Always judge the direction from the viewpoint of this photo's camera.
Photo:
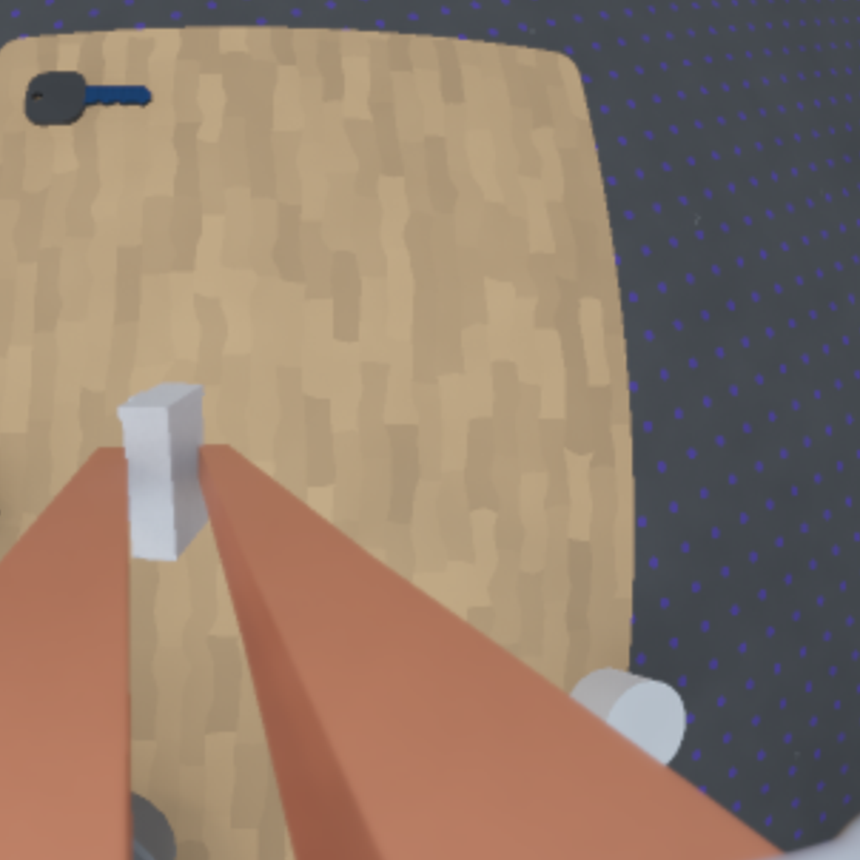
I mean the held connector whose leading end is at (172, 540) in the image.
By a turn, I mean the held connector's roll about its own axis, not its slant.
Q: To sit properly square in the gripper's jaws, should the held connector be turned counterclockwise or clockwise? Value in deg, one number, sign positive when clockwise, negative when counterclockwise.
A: -22.0
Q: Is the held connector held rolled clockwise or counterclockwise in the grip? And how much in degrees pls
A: Clockwise, 22.0°
